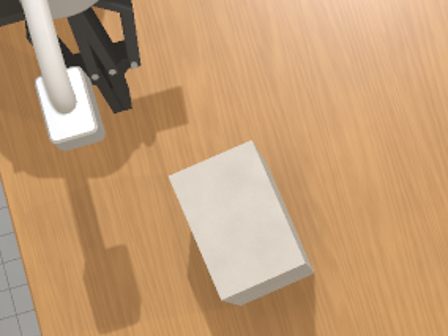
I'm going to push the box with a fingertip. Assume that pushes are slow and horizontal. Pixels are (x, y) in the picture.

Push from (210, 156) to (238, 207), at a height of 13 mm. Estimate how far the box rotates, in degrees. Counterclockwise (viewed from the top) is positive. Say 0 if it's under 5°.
0
